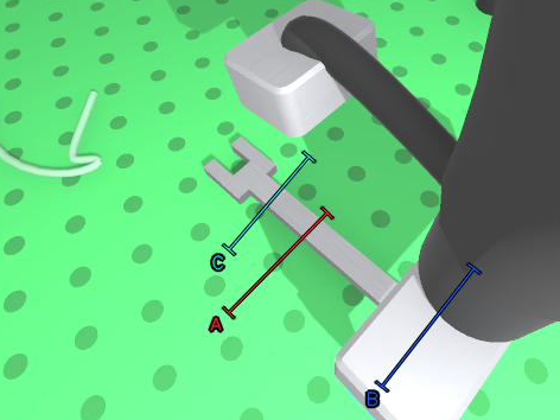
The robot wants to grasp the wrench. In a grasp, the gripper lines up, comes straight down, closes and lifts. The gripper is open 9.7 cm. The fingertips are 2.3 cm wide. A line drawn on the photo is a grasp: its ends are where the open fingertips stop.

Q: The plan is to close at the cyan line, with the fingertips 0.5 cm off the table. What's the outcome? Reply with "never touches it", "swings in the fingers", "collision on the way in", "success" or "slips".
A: success
